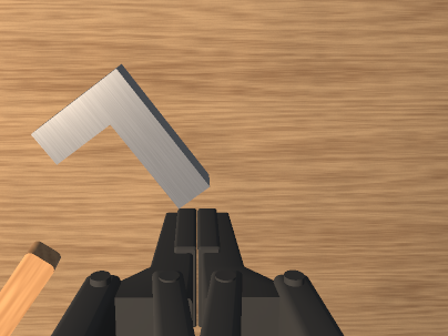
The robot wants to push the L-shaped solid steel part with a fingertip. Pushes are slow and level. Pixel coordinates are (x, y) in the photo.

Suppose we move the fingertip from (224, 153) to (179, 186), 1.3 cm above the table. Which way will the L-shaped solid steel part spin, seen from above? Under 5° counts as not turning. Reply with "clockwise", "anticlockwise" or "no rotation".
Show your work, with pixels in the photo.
In the photo, it goes mostly left.
The center of mass is at (126, 132).
The push's line passes below the center of mass.
Pushing left, below the center of mass, turns it clockwise.
Answer: clockwise
